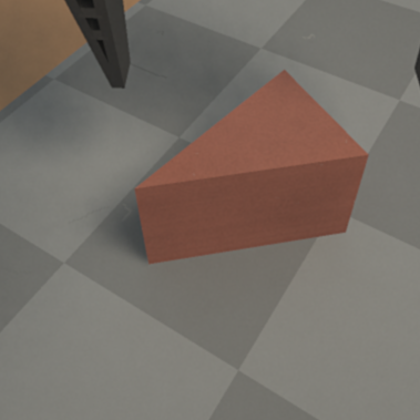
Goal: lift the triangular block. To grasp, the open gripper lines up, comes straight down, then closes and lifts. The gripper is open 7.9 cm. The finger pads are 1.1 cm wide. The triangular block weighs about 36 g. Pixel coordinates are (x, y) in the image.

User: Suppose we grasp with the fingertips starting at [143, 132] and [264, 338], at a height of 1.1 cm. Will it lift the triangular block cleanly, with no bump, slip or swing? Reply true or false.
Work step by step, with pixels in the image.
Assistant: Way in: clear.
The fingers overlap it by 2.5 cm from their tips.
Width at the pads: 1.6 cm
Once gripped, the pads press on it about 20° from head-on.
Weight: about 36 g
Center of mass: [262, 175], 2.2 cm horizontally from the middle of where it's gripped
The pads can hold that.
Answer: true
